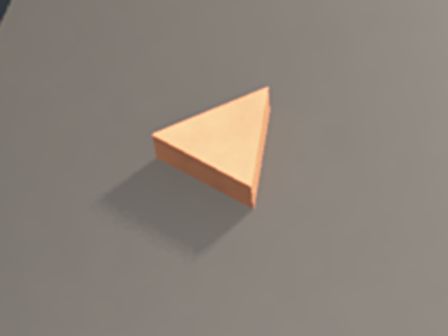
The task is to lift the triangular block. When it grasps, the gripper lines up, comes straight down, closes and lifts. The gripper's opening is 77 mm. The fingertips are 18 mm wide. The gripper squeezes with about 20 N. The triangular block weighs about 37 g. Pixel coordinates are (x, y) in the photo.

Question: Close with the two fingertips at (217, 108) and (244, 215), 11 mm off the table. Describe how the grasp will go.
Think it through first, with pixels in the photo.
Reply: Way in: clear.
The fingers overlap it by 9 mm from their tips.
Width at the pads: 60 mm
Once gripped, the pads press on it about 5° from head-on.
Weight: about 37 g
Center of mass: (225, 146), 7 mm horizontally from the middle of where it's gripped
The pads can hold that.
Answer: It's held firmly, and lifts cleanly.
